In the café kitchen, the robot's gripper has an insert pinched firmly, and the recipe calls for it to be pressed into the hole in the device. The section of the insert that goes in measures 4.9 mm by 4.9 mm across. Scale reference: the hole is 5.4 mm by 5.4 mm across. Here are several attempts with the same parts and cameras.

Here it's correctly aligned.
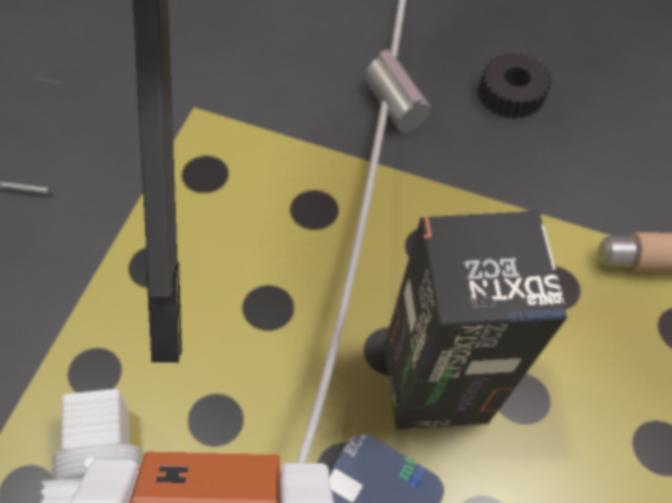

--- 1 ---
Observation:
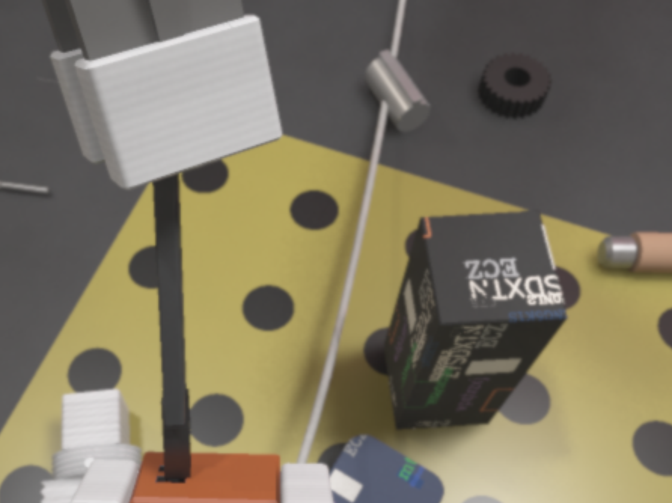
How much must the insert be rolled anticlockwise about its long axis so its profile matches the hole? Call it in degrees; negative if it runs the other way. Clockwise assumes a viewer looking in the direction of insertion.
-4.9

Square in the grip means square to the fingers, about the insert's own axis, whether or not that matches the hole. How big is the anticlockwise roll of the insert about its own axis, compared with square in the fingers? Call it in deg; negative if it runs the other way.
-20.0

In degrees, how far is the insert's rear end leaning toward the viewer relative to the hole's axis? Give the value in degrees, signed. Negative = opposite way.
0.0

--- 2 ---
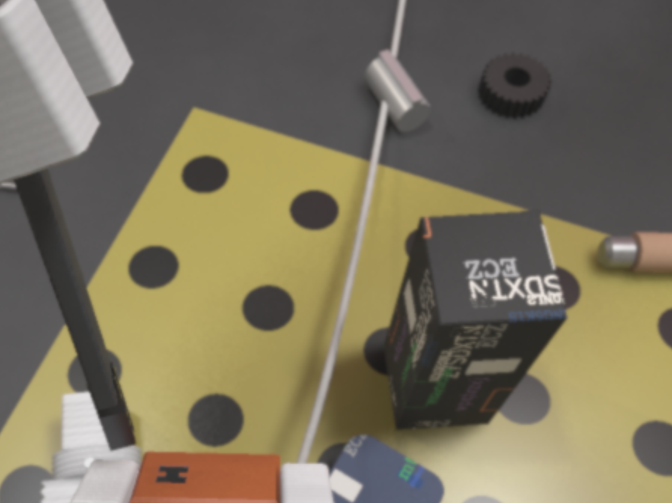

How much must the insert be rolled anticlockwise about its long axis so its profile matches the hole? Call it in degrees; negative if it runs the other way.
-14.7

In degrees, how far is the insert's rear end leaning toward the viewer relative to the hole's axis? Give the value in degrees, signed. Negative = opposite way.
14.7
